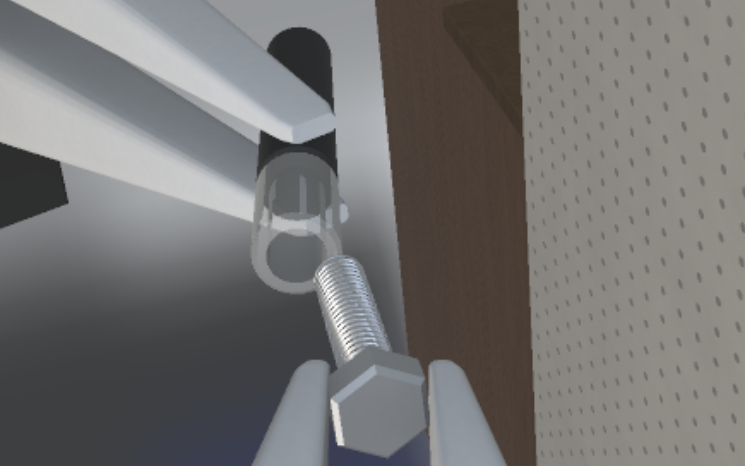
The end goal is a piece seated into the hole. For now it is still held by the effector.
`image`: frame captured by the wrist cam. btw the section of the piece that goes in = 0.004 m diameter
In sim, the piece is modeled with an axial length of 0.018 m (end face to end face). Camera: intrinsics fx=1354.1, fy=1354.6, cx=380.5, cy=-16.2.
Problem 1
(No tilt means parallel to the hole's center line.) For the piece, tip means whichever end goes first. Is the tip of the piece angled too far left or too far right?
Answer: Too far left
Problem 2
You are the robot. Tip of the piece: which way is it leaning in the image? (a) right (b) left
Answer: b
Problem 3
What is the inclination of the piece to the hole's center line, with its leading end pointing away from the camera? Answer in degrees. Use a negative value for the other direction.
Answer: 0
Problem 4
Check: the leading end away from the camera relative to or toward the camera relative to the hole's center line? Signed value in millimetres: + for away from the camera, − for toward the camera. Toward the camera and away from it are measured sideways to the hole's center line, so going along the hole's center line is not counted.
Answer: 0
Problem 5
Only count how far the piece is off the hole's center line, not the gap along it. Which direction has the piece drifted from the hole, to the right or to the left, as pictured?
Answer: It has drifted to the right.
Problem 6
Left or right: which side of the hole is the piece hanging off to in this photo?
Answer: right
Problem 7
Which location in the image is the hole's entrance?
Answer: (296, 255)
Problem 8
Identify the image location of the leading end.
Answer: (338, 276)
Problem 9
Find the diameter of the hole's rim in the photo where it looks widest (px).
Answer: 61
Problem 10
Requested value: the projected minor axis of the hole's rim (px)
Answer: 54
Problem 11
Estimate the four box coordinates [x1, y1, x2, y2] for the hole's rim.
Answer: [266, 228, 327, 283]
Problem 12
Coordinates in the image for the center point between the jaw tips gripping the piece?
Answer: (379, 389)
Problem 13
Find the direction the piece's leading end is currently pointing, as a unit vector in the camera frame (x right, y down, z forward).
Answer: [-0.18, -0.29, 0.94]
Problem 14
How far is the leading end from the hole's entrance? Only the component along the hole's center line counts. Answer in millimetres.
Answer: 4 mm
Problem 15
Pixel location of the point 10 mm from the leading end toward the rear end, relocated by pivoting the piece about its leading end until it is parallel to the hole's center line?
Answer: (342, 348)
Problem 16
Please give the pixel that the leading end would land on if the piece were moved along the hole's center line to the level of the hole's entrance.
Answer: (337, 252)
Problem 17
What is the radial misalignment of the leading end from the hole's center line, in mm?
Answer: 3
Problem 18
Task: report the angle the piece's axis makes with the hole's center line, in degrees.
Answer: 8
